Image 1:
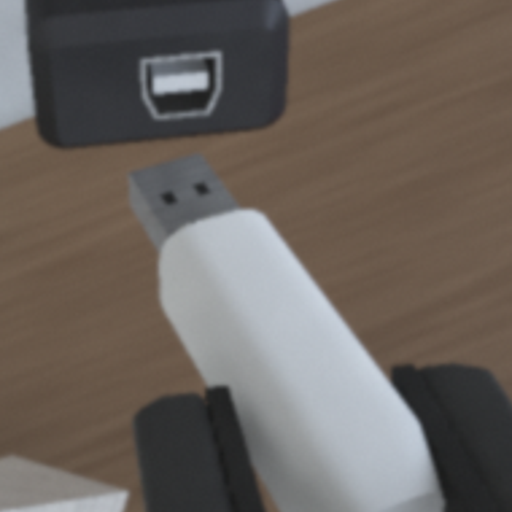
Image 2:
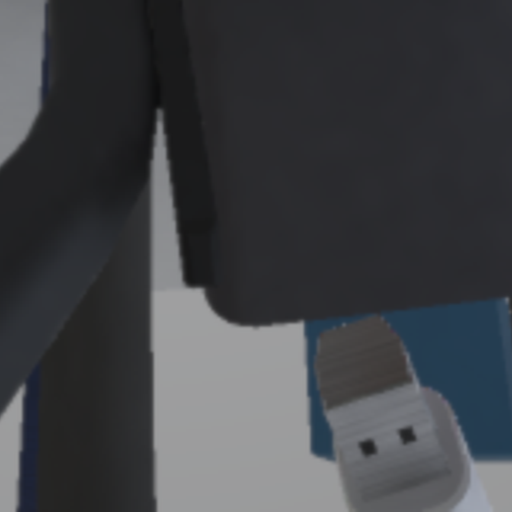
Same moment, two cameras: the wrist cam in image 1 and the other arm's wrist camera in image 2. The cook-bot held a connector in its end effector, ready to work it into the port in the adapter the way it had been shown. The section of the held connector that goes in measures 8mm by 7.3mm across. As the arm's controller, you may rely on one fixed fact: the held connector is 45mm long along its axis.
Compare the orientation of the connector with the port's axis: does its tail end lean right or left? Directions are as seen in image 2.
Right
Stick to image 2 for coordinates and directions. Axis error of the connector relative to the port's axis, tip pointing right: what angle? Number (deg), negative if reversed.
-14.7
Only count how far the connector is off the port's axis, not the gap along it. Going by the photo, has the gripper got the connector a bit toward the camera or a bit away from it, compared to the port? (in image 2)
A bit away from the camera, 1 mm.
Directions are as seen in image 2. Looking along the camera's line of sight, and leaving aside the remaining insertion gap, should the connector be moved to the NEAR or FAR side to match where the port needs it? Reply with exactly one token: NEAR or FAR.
NEAR
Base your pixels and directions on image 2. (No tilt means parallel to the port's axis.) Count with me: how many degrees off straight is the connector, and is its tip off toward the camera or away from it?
3.8 degrees, toward the camera.
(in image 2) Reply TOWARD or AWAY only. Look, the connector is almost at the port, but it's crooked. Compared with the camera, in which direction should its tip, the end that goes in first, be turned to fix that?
AWAY
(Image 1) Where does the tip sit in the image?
(164, 188)
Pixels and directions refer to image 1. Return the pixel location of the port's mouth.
(181, 86)
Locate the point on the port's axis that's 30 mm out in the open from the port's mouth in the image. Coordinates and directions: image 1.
(227, 263)
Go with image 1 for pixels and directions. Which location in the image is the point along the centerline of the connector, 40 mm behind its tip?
(362, 488)
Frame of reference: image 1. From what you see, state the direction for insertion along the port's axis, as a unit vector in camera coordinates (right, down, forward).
[-0.09, -0.57, 0.82]
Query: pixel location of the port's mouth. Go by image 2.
(406, 233)
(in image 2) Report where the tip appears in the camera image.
(358, 357)
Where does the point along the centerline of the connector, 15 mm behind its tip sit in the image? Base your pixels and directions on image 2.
(407, 473)
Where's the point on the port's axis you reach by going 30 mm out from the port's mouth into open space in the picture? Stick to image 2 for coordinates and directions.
(416, 502)
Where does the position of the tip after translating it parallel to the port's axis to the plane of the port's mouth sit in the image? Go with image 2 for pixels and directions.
(350, 217)
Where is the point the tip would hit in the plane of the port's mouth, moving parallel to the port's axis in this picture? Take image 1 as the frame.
(147, 106)
